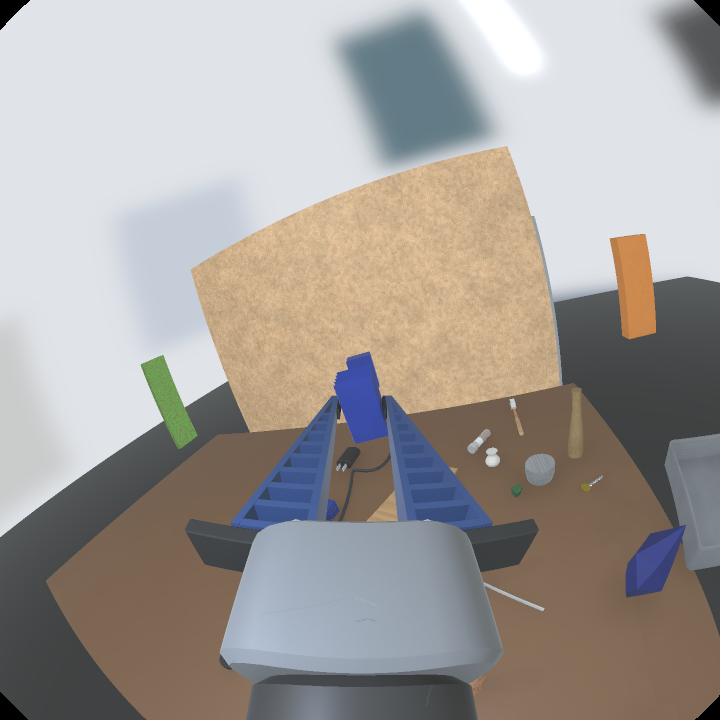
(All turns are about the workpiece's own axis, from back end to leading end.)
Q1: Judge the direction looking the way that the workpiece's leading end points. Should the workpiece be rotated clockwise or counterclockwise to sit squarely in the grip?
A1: clockwise
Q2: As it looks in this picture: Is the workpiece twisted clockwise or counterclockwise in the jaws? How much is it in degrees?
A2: 17° counterclockwise
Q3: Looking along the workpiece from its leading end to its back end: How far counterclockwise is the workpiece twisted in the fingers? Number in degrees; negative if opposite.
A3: -17
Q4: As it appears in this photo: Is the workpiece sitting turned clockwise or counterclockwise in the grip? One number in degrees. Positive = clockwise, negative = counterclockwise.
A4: -17
